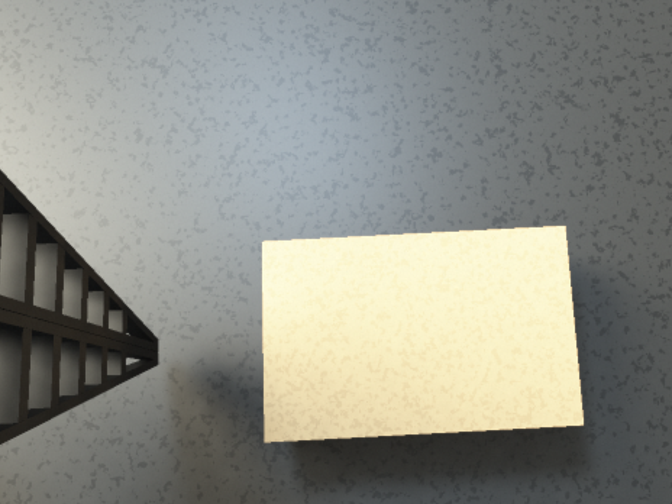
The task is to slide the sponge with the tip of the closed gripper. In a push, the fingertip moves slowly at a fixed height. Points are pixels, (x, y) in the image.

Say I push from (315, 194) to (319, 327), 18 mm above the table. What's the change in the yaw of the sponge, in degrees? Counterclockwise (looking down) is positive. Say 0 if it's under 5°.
25
